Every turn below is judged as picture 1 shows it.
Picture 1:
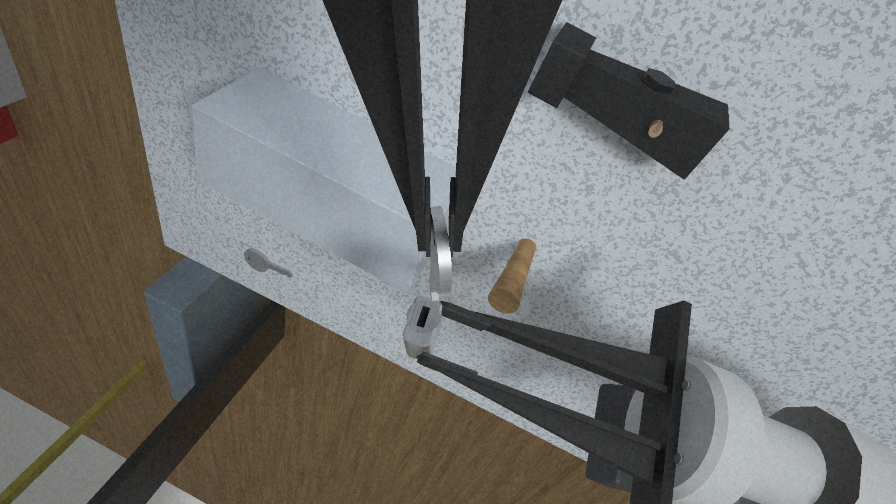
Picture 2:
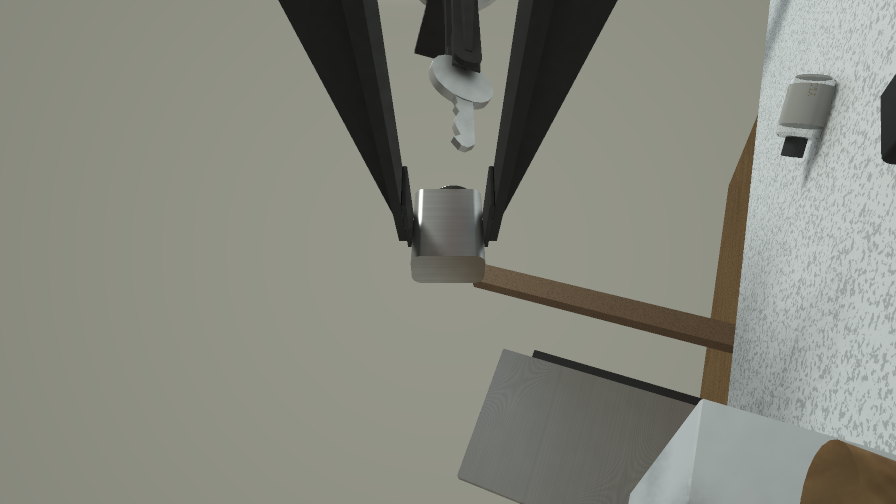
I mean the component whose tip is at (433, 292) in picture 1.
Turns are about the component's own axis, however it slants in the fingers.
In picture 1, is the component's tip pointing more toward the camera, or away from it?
Away
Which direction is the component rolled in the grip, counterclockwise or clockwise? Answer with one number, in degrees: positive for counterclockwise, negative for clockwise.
+9
